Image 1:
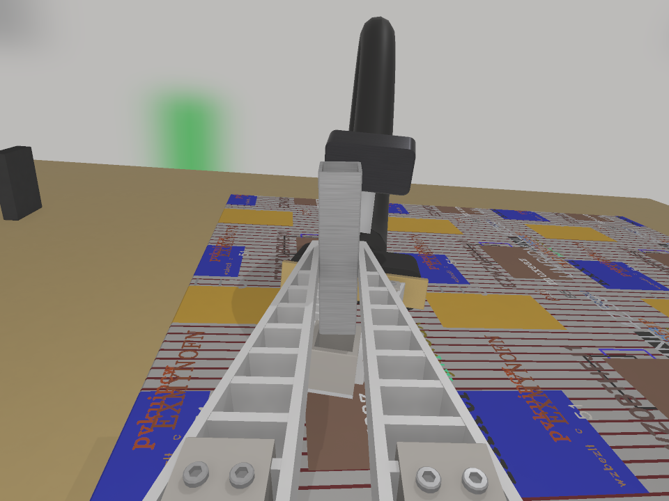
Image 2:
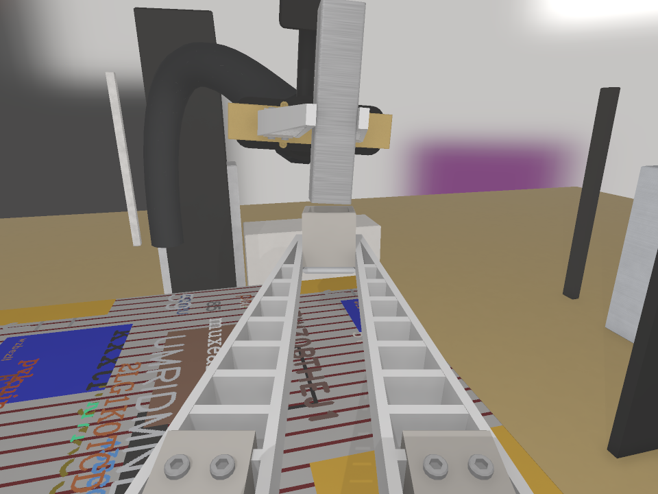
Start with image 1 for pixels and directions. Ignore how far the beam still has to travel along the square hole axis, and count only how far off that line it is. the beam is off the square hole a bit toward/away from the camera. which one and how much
away, 4.3 mm

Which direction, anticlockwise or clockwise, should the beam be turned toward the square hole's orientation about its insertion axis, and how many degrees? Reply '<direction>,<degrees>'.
clockwise,7

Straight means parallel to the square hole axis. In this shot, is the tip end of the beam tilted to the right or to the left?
It's tilted to the right.
